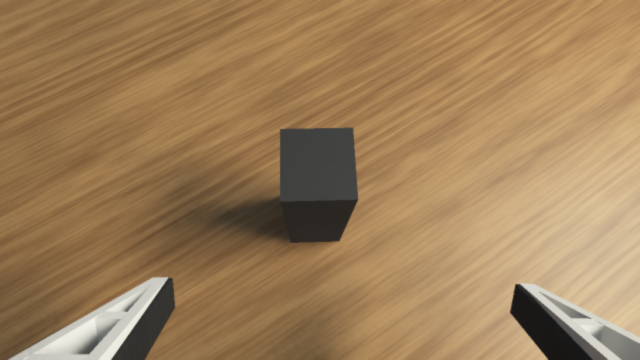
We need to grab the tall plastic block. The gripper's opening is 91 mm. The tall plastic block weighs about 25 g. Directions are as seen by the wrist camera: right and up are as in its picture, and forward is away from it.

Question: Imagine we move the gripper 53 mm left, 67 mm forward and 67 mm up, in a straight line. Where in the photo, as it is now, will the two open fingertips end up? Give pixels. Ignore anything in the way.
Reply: (112, 95) and (318, 101)

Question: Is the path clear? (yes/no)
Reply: no

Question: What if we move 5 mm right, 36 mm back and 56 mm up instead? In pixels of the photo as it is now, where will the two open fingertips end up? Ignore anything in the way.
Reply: (125, 31) and (639, 48)

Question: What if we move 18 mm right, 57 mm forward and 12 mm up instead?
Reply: (269, 222) and (487, 227)
